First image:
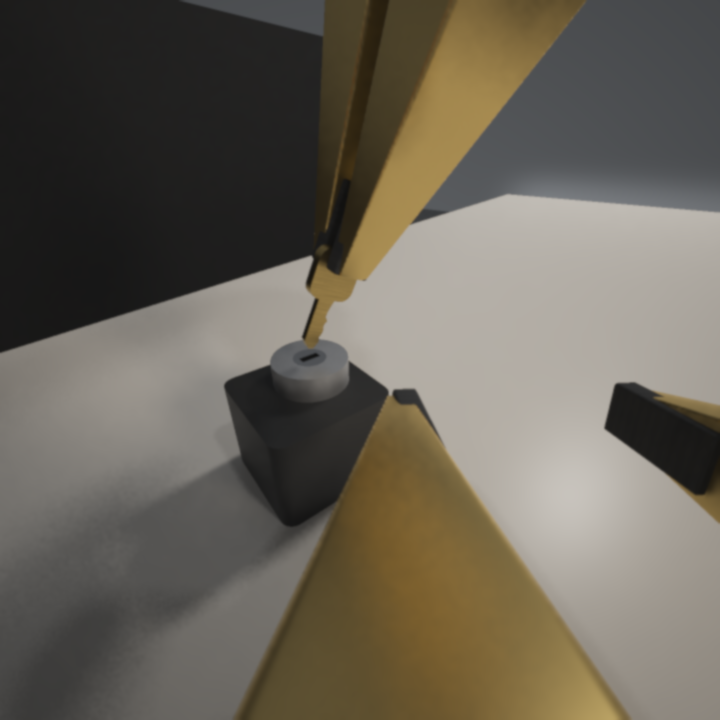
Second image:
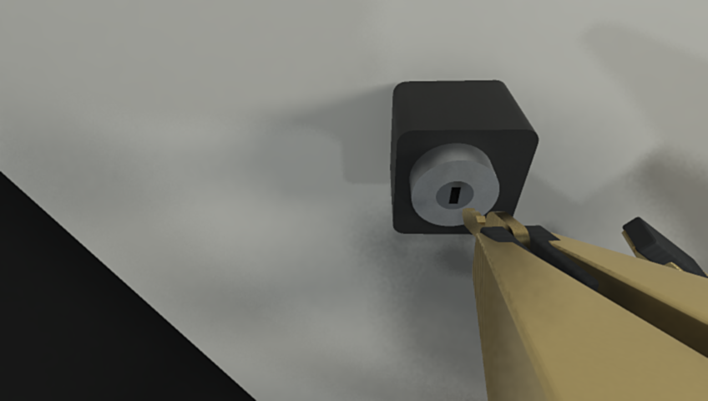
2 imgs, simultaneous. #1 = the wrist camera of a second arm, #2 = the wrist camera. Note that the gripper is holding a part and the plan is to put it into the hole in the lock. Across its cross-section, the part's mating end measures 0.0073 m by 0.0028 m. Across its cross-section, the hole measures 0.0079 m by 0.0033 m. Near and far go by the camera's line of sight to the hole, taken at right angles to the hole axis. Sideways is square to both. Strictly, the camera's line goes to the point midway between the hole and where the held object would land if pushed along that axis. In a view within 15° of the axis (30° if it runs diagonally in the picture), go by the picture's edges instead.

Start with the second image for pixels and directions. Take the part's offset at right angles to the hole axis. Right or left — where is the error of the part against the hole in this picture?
Right

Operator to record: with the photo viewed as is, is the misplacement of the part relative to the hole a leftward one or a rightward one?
Rightward

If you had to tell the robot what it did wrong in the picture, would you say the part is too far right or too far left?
I'd say it's too far right.

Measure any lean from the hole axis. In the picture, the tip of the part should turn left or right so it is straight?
right

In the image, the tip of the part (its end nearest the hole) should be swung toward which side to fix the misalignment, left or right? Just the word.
right

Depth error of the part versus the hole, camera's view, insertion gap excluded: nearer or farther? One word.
farther

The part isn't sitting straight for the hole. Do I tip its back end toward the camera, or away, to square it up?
Away

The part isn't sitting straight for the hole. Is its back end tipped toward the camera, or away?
Toward
